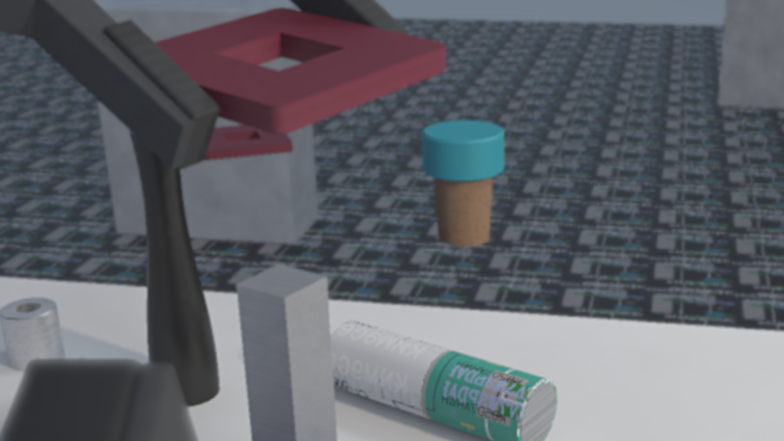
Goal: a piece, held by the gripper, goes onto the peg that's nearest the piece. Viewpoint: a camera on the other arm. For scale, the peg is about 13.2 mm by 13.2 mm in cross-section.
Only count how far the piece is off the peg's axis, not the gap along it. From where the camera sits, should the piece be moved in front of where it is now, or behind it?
in front
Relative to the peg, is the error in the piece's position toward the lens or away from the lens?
Away from the lens
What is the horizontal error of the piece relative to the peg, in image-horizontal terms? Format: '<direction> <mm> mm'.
right 3.1 mm
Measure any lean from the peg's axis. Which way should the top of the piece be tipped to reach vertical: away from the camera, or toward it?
away
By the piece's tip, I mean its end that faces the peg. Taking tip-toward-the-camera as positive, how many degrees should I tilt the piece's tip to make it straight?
6 degrees
